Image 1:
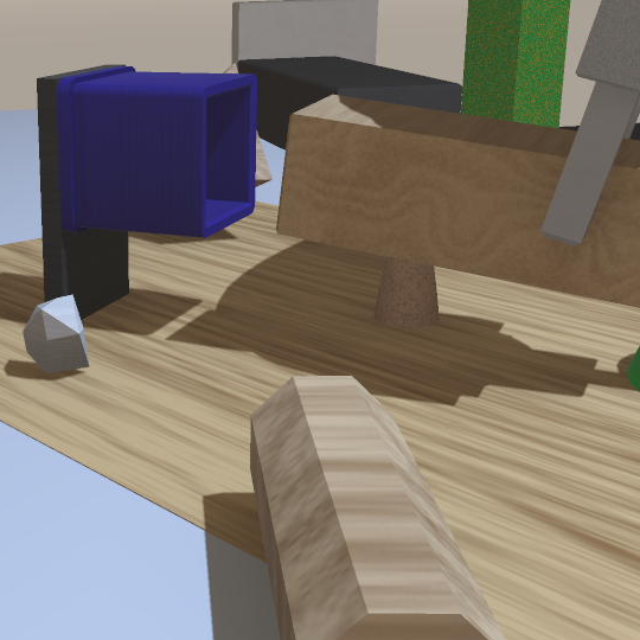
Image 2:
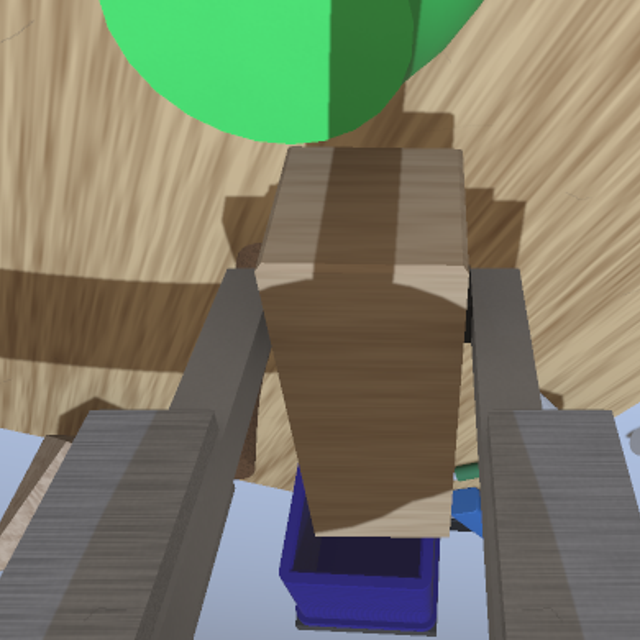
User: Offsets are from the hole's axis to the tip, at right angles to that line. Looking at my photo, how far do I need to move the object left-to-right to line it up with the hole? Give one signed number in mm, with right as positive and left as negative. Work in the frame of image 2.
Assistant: -9.8 mm
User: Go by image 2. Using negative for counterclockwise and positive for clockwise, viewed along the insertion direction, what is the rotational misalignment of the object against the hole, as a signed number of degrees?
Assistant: -3°
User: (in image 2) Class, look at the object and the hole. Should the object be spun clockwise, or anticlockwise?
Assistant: clockwise
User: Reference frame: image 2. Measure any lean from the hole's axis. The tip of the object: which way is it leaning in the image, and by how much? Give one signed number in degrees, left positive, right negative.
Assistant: 2°
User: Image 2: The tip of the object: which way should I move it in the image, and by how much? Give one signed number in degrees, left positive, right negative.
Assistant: -2°
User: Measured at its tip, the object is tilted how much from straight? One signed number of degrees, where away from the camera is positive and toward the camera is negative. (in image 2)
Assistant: -6°
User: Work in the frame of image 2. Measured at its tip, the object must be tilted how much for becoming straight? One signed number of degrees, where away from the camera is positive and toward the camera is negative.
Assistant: +6°
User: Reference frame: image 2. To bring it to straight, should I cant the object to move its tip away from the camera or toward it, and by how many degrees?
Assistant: Tip away from the camera, 6°
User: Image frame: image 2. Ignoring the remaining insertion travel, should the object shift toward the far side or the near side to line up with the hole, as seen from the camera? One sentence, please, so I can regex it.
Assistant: It should shift toward the far side.
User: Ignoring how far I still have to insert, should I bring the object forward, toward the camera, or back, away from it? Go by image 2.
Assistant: I should bring it back.
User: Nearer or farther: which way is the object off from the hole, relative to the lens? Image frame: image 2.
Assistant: Nearer
